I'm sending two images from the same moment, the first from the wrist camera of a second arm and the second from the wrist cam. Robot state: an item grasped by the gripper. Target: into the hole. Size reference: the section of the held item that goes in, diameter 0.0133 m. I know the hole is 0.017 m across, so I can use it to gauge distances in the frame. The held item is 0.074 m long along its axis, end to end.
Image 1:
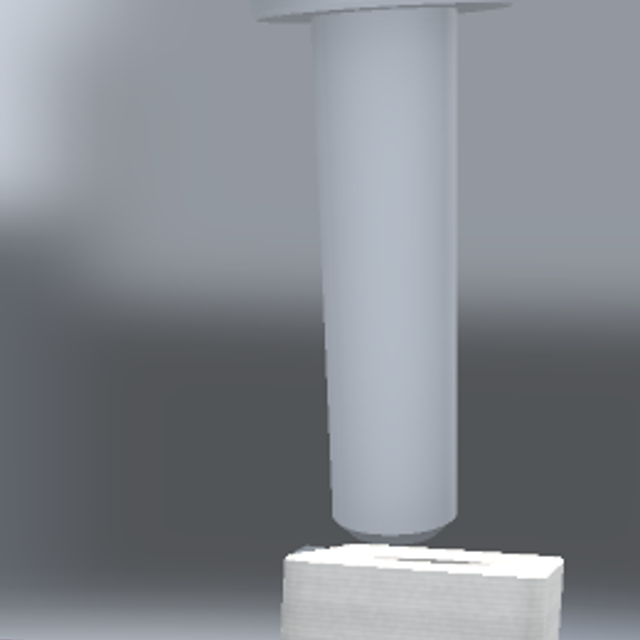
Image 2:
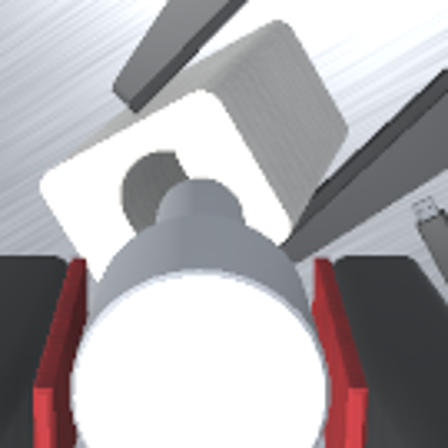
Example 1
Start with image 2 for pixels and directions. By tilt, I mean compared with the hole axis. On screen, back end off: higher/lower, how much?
Higher, 9°

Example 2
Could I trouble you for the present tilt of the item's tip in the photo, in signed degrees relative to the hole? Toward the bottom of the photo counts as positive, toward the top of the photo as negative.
+9°

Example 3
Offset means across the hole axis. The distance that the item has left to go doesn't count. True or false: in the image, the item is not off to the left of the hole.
True

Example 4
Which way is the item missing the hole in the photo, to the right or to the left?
It's missing it to the right.

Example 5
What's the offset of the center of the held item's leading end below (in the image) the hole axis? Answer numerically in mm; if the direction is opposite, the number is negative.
0.5

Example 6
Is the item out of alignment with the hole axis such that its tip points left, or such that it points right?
Left
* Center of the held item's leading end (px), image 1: [394, 529]
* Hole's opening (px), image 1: [432, 557]
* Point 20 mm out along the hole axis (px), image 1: [443, 376]
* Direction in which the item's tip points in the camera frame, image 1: [0.05, 0.92, 0.38]
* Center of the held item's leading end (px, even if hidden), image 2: [200, 218]
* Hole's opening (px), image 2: [170, 203]
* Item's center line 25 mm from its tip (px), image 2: [200, 260]
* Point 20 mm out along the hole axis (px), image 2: [126, 253]
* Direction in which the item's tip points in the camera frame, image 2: [0.00, -0.23, 0.97]
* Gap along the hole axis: 3.1 mm
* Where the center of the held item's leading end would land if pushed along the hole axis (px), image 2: [206, 210]
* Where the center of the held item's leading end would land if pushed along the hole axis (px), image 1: [393, 557]
